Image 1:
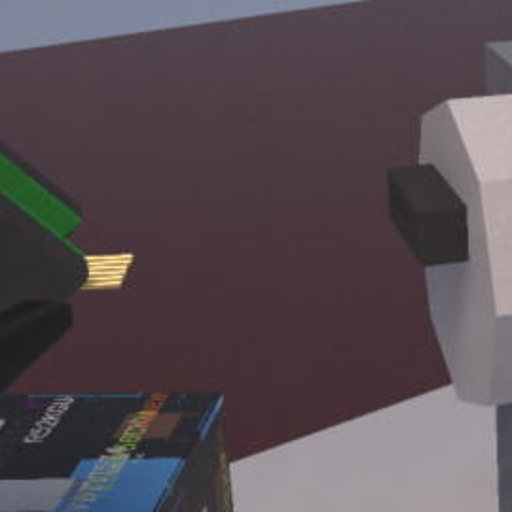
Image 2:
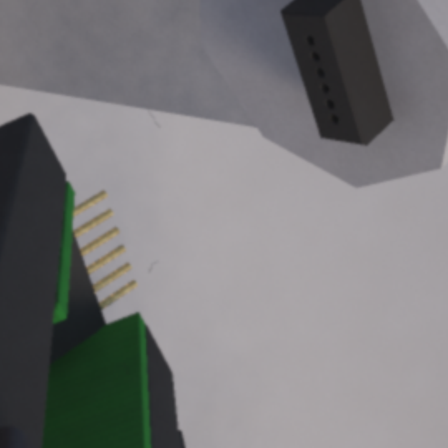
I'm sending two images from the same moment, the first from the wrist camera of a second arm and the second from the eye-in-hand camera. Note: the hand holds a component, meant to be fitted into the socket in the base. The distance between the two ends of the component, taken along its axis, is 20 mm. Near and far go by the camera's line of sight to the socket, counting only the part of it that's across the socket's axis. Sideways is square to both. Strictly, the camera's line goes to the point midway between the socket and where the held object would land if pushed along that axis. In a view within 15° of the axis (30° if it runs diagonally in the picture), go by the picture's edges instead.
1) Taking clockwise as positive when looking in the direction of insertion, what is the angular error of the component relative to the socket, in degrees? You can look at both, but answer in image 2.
-5°

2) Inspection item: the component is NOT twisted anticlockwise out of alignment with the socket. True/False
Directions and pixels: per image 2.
False

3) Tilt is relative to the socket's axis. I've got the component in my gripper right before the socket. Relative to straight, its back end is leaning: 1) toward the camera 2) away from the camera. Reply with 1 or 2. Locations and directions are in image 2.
1

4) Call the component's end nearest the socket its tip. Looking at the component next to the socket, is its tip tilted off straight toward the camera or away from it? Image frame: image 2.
Its tip is tilted off away from the camera.

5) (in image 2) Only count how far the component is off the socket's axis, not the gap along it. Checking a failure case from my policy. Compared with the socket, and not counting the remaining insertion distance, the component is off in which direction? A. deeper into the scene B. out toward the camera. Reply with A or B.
A

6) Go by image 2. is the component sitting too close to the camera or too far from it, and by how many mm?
too far from the camera, 2.6 mm

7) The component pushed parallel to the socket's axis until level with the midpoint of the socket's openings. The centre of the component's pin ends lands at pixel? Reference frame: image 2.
x=304, y=79

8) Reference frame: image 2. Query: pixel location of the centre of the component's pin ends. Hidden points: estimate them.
x=120, y=239

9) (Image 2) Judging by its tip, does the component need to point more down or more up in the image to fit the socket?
up

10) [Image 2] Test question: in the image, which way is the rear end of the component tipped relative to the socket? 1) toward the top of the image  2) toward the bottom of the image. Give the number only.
1

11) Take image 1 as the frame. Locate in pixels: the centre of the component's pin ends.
x=126, y=270

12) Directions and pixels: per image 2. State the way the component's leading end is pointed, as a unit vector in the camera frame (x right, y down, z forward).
[0.74, -0.45, 0.49]

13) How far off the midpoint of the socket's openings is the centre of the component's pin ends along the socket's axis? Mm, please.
37.6 mm

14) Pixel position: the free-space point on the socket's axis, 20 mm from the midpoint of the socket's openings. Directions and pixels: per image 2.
x=228, y=163

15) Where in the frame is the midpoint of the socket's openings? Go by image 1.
x=403, y=216

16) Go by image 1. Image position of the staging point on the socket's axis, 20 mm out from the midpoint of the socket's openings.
x=259, y=232

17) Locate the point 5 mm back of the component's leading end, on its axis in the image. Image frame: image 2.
x=90, y=257

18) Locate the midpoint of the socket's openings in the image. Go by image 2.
x=322, y=80

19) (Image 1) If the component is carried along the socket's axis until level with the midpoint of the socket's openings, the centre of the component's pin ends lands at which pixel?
x=404, y=236

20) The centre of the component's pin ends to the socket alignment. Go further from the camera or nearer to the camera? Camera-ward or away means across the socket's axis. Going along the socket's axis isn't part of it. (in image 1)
nearer

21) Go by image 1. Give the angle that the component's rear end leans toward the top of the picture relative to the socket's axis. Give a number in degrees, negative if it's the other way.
+4

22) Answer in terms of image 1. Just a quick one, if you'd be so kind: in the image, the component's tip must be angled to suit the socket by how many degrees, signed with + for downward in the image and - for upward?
-4°
